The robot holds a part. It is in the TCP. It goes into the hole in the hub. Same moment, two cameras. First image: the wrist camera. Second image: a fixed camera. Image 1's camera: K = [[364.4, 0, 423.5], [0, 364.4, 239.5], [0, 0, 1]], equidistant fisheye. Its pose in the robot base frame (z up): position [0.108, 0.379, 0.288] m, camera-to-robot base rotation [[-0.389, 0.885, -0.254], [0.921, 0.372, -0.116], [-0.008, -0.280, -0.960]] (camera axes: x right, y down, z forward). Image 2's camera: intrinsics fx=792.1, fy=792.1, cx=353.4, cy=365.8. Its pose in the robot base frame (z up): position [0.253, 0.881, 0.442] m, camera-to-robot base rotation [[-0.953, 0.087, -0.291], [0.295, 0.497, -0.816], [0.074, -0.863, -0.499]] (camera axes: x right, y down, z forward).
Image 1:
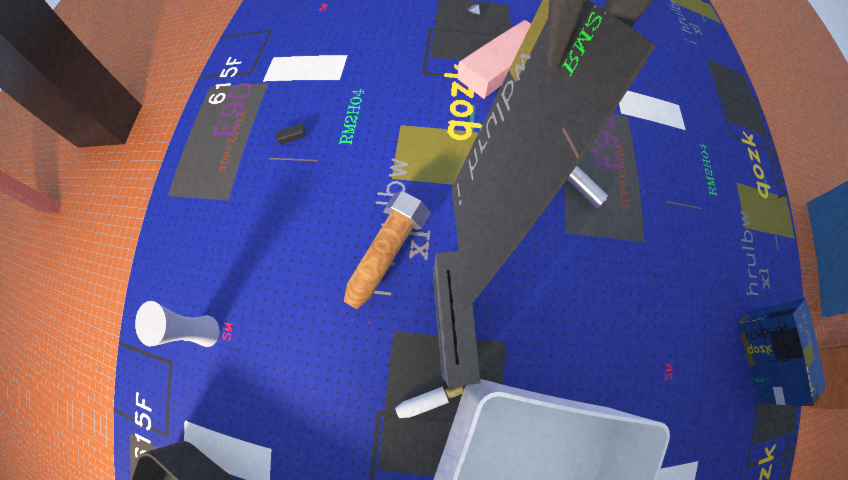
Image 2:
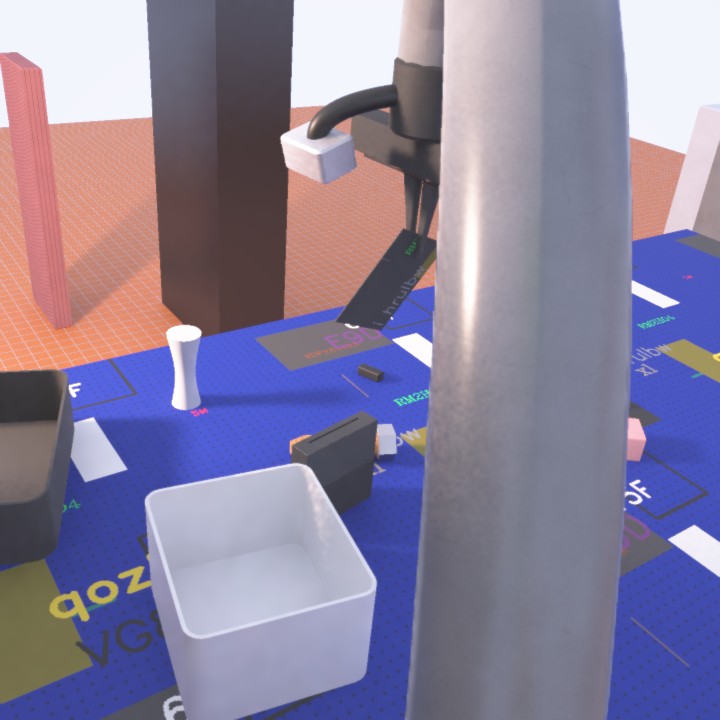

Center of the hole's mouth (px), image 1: (453, 316)
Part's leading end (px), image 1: (458, 241)
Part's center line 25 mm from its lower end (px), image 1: (488, 189)
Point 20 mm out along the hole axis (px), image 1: (455, 313)
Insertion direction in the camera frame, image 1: [0.01, 0.28, 0.96]
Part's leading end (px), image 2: (358, 326)
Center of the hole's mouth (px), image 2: (334, 429)
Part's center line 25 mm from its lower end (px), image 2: (377, 301)
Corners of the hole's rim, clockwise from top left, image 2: (309, 441), (357, 417), (358, 418), (310, 442)
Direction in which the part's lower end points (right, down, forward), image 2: [-0.56, 0.73, 0.40]
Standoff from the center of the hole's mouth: 86 mm
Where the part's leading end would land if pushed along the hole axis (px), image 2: (350, 419)
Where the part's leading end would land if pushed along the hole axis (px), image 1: (445, 282)

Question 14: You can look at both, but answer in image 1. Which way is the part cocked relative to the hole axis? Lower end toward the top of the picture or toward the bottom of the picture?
Down

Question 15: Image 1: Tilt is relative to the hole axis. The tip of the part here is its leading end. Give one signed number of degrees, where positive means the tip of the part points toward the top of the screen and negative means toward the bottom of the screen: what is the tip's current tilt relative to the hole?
-23

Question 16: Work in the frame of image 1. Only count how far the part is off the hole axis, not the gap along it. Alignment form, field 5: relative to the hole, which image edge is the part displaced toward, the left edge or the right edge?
Left edge

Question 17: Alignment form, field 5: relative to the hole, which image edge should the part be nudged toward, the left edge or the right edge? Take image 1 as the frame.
Right edge

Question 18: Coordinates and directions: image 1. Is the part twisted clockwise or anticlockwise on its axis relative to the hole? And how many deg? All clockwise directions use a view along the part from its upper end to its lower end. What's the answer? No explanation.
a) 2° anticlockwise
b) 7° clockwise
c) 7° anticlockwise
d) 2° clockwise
b

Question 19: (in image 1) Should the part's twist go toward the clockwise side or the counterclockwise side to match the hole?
counterclockwise

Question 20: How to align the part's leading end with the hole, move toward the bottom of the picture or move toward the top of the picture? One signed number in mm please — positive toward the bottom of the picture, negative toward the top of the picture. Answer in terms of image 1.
20

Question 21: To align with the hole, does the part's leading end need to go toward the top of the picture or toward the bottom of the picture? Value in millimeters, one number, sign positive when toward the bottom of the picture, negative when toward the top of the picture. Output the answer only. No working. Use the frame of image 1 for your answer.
20

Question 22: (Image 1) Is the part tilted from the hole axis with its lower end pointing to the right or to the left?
Left

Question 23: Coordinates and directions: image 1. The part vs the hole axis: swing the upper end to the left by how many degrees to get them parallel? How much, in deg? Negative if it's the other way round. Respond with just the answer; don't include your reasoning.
18
